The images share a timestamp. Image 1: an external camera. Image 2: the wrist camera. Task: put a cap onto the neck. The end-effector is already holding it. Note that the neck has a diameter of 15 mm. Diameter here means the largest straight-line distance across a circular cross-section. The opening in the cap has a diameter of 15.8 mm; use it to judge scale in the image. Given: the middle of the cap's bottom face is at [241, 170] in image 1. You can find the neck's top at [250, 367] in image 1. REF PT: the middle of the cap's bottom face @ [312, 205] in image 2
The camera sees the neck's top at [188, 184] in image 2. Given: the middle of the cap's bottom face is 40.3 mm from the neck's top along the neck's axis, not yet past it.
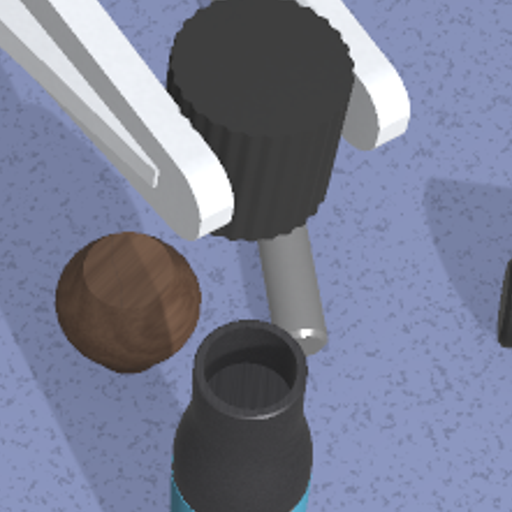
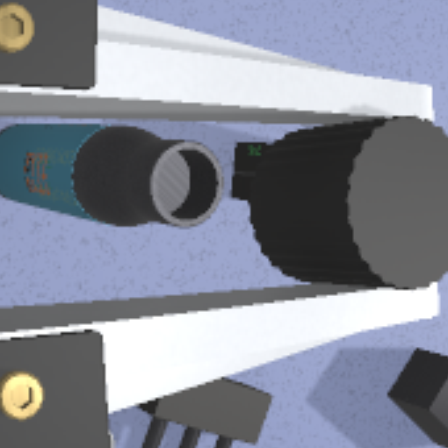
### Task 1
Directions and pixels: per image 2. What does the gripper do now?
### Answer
Tilt the cap's rear end 6 degrees toward the bottom of the picture, pivoting on its leading end. Move the cap 1 mm toward the top of the picture and 5 mm to the far side. Then guide it straight on.

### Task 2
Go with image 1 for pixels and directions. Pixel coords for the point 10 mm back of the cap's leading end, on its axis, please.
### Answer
[252, 116]

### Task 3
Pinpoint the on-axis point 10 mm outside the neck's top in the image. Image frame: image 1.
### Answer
[253, 329]

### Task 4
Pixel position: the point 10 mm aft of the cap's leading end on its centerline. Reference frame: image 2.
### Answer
[362, 204]

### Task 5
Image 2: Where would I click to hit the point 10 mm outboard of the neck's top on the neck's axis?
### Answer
[219, 188]

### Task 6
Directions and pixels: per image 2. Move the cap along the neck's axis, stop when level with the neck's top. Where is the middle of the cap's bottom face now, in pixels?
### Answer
[164, 185]

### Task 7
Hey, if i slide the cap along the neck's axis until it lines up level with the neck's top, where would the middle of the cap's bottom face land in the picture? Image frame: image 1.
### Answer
[229, 342]
